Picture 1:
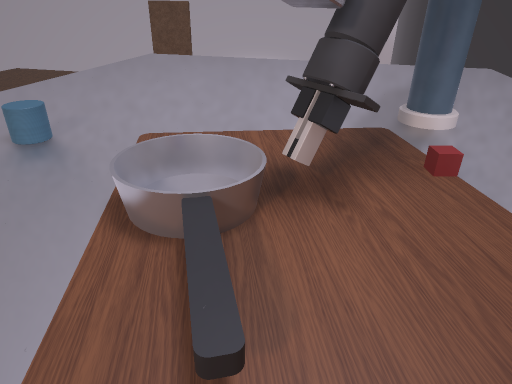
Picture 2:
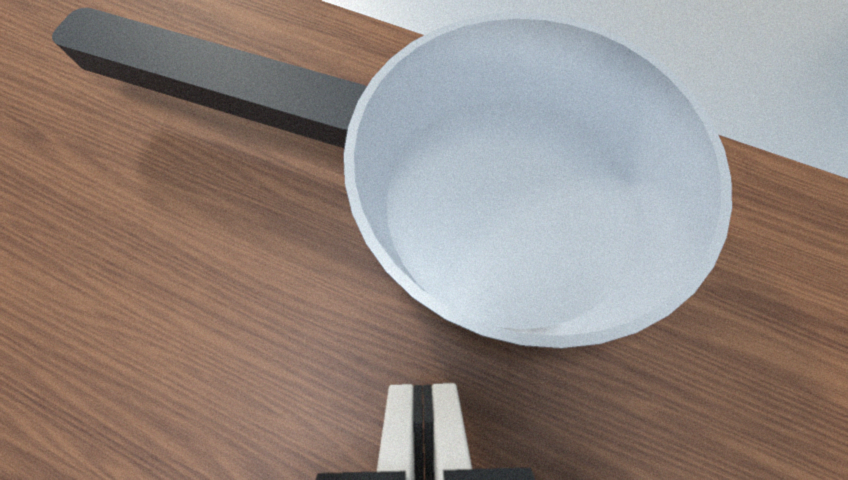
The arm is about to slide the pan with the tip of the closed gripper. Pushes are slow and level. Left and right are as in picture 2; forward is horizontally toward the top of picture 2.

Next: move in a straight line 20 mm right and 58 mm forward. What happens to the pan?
It slides along with almost no turn.

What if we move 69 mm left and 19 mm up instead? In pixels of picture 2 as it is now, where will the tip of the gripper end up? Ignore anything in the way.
(146, 422)

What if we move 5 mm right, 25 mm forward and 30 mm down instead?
(437, 343)

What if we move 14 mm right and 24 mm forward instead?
(468, 334)

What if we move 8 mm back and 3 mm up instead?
(423, 448)
